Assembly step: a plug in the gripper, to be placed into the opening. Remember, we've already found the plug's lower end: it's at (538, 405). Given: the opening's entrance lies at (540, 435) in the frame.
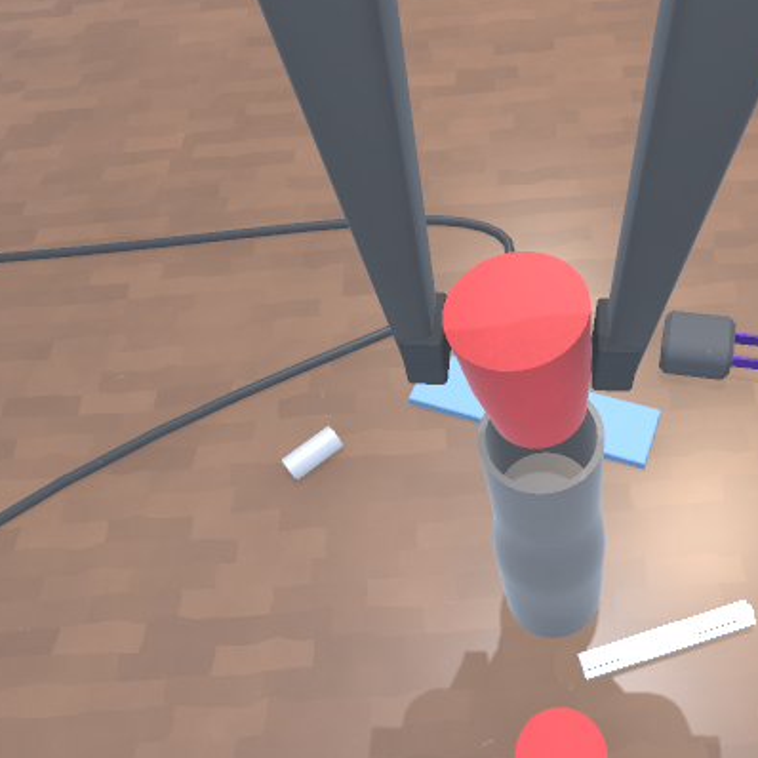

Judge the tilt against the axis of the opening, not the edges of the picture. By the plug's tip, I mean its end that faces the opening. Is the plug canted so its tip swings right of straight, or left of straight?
Right
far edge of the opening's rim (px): (537, 387)
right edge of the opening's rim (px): (597, 431)
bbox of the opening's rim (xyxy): [485, 387, 597, 486]
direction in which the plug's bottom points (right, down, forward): [0.16, 0.50, 0.85]
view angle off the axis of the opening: 28.4°
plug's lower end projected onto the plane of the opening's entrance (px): (540, 434)
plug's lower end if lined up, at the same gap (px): (538, 406)
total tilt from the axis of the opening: 4.6°
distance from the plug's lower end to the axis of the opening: 0.2 mm
